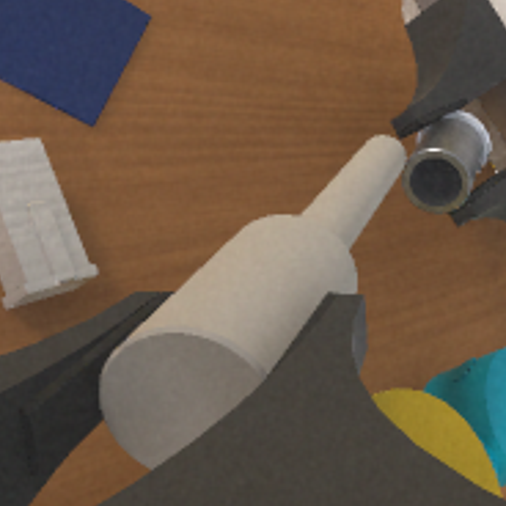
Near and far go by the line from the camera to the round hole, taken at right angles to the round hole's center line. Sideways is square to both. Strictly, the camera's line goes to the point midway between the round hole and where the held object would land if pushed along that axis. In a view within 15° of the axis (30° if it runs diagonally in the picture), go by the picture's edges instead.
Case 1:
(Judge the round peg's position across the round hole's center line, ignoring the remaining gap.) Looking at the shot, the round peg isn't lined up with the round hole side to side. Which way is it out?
Left
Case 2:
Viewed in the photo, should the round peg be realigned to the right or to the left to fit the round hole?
Right
